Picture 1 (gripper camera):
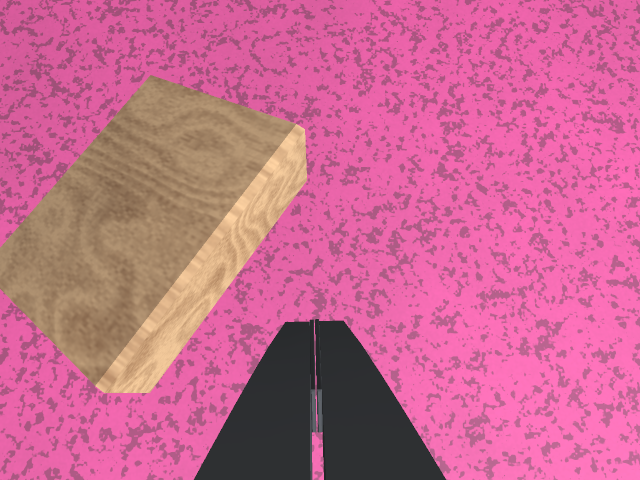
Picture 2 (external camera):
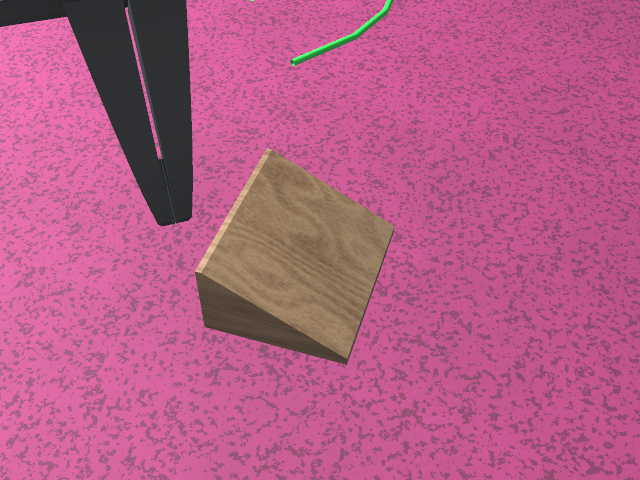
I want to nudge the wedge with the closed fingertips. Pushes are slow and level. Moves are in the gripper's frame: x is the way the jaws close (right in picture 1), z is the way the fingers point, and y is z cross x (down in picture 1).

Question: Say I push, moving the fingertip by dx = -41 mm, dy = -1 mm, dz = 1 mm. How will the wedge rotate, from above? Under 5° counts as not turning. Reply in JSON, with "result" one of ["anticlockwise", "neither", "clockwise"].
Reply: {"result": "clockwise"}

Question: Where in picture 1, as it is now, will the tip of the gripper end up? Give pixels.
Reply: [112, 337]

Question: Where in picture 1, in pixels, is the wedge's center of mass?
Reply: [162, 228]

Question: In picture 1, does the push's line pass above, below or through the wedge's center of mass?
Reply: Below it

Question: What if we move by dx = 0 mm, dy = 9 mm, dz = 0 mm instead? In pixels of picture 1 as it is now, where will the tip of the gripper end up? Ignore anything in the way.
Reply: [315, 375]
